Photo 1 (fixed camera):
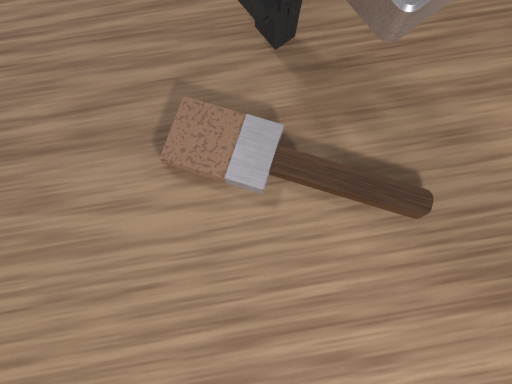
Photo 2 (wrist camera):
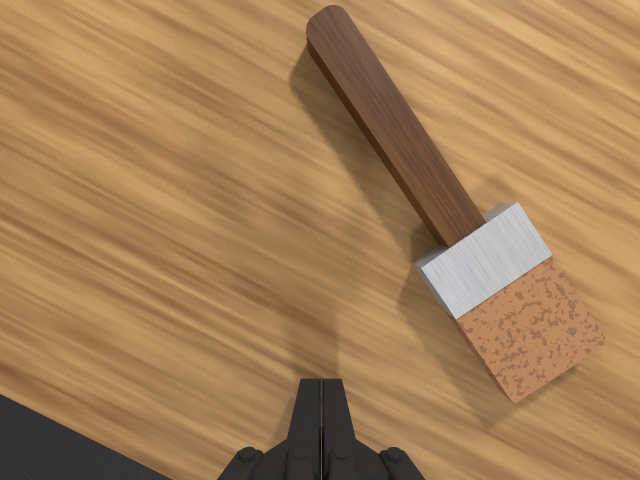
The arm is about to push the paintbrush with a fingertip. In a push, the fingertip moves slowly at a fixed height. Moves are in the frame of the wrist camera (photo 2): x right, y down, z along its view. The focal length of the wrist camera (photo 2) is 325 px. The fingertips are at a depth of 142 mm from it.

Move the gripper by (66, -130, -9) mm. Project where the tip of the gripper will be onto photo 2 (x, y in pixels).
(483, 96)

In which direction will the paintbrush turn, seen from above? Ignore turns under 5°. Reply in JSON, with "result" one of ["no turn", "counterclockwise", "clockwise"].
{"result": "clockwise"}

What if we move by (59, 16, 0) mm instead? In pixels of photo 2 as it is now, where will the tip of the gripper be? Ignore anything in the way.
(456, 441)
